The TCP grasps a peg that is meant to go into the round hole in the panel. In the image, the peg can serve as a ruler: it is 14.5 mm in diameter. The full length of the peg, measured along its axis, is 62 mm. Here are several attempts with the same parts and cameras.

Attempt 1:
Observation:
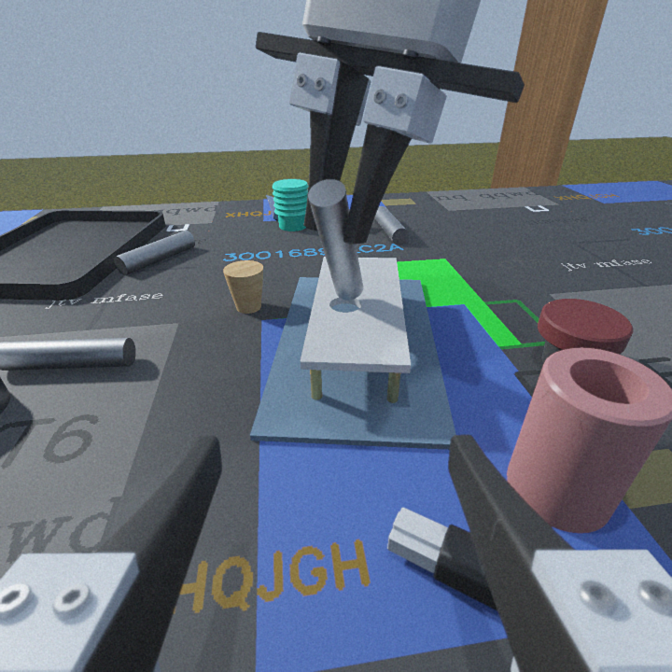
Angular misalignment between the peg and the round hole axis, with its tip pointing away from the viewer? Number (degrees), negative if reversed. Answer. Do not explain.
26.8
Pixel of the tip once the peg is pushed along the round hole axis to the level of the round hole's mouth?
(349,298)
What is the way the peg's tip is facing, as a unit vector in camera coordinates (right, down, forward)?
[0.17, 0.48, 0.86]

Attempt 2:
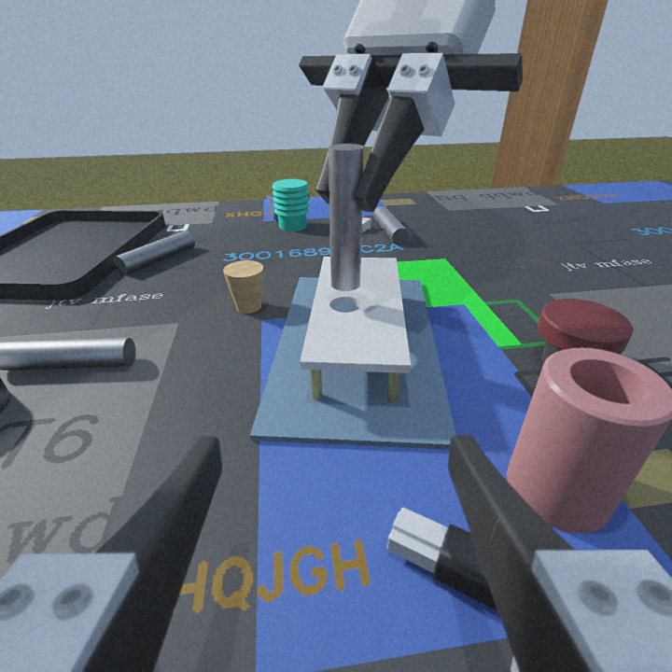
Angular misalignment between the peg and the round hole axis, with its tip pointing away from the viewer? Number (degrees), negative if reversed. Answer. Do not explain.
0.0
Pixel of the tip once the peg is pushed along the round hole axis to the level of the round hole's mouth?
(345,304)
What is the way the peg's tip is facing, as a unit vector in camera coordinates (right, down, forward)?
[0.01, 0.83, 0.56]

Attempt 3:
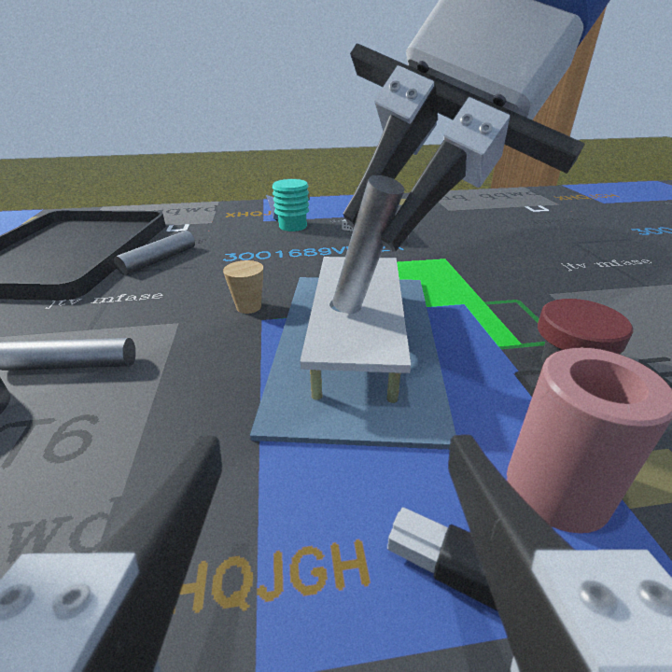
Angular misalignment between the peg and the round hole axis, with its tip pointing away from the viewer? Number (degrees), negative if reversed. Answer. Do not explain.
11.1
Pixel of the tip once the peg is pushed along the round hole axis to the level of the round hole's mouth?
(346,309)
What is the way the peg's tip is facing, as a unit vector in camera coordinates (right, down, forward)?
[-0.23, 0.68, 0.69]

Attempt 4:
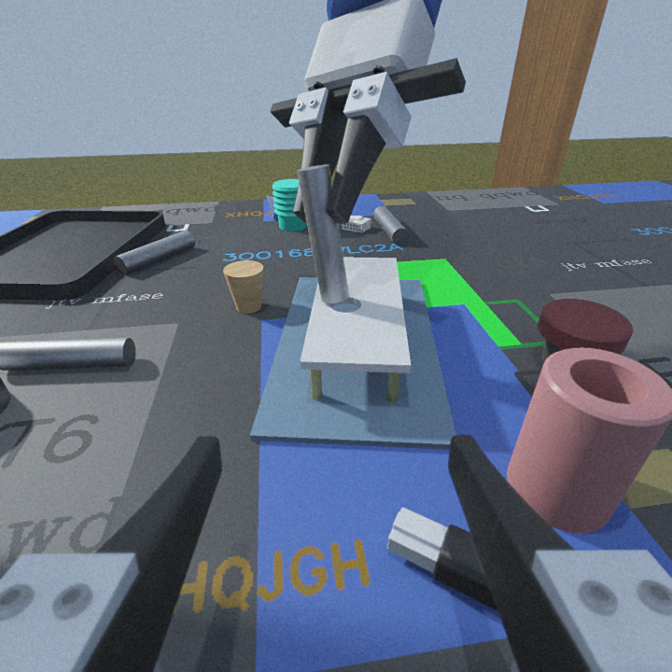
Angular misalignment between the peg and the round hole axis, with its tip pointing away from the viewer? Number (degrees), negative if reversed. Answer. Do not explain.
-7.1
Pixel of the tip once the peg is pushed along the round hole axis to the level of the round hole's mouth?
(335,301)
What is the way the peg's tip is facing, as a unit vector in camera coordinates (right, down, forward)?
[0.16, 0.88, 0.45]

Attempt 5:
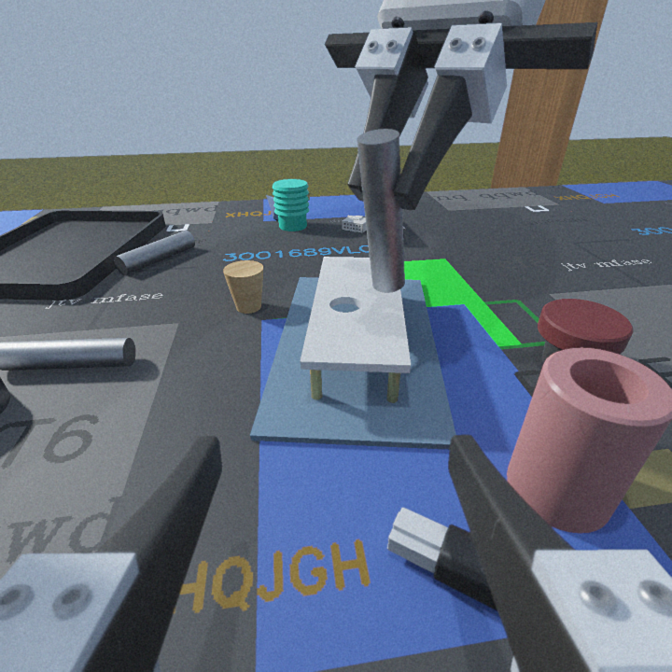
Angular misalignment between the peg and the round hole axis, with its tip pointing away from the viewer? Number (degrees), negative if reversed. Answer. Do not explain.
9.6
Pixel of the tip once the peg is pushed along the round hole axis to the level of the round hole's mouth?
(385,321)
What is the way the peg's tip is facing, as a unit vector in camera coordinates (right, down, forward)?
[0.15, 0.72, 0.67]

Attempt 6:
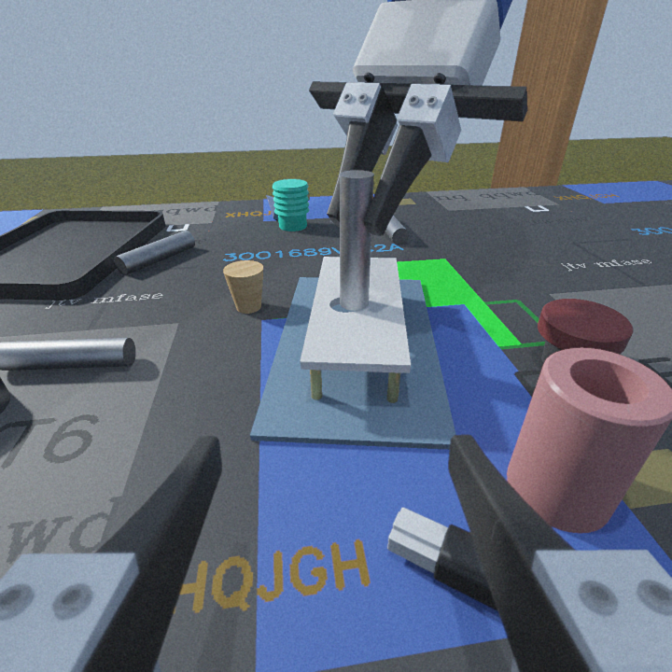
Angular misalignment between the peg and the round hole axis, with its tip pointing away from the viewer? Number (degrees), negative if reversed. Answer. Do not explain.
0.0
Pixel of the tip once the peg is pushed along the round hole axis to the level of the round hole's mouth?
(354,304)
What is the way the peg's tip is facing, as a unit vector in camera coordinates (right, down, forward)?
[0.01, 0.83, 0.56]

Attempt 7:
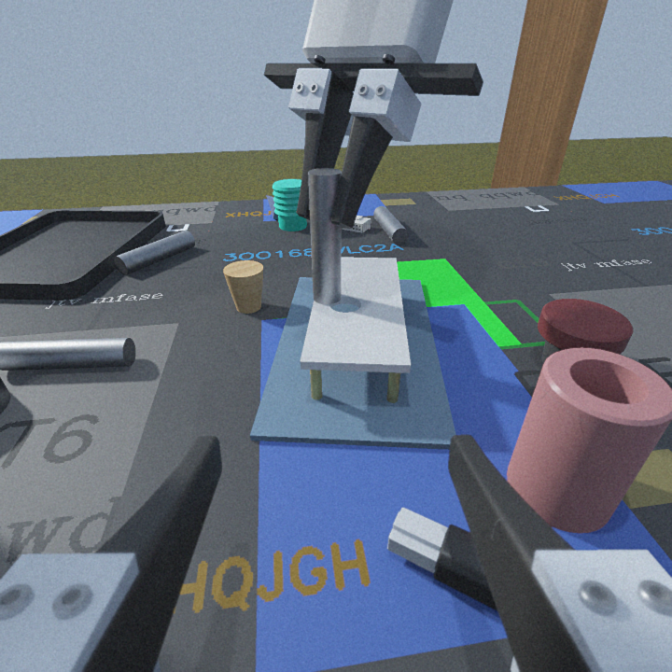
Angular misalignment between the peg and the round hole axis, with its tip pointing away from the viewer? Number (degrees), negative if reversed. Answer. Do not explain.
-0.3
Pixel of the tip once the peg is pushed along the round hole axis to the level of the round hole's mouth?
(327,298)
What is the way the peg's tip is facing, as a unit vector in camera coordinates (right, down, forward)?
[0.00, 0.83, 0.55]

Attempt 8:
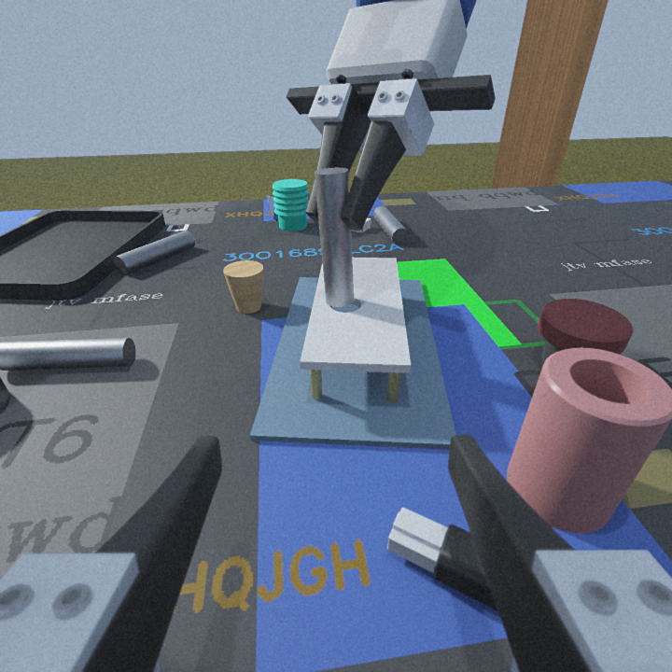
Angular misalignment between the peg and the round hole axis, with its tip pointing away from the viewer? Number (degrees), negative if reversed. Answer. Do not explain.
-2.1
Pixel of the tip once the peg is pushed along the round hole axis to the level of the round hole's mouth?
(339,302)
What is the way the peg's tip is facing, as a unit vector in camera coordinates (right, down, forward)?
[0.06, 0.85, 0.53]
